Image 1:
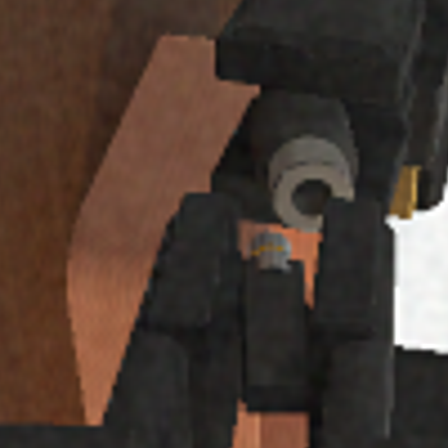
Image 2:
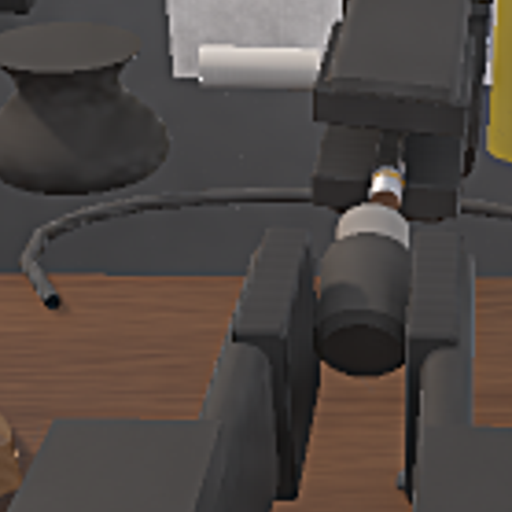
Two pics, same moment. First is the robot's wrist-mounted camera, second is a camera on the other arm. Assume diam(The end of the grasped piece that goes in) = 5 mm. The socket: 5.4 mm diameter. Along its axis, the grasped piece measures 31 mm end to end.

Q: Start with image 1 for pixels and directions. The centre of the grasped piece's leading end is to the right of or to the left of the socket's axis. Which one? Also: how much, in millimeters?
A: 6.2 mm left
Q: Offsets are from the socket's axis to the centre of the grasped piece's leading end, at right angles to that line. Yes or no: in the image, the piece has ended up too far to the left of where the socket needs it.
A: Yes
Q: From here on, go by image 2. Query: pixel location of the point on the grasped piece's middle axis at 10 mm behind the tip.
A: (389, 162)
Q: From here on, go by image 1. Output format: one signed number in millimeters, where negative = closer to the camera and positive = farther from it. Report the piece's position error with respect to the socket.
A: -1.9
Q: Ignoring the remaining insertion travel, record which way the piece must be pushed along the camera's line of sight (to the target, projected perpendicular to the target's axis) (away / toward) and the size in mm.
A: Away, 1.9 mm
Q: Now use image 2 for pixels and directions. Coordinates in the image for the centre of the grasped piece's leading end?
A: (385, 201)
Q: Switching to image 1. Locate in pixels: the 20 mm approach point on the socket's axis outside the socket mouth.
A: (329, 281)
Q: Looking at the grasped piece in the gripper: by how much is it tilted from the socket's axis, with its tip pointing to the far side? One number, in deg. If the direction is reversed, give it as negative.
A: 1
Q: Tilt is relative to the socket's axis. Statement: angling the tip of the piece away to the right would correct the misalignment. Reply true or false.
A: false
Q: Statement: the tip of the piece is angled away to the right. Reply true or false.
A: true
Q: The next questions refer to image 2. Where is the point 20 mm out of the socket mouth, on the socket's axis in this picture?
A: (382, 143)
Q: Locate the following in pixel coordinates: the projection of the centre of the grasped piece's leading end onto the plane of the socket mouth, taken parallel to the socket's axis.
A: (379, 262)
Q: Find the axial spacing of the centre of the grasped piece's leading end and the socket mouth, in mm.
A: 13.9
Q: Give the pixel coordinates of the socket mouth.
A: (373, 229)
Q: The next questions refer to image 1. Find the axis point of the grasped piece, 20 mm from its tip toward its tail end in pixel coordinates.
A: (276, 341)
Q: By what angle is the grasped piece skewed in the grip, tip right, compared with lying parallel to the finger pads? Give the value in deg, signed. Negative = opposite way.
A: -7
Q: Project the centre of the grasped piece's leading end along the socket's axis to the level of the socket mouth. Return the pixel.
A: (261, 192)
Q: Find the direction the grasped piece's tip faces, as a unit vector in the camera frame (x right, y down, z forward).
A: [-0.12, -0.56, 0.82]
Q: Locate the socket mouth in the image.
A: (312, 198)
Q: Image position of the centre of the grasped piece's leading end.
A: (269, 248)
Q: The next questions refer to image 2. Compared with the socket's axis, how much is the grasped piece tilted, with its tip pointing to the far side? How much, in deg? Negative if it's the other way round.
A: -2
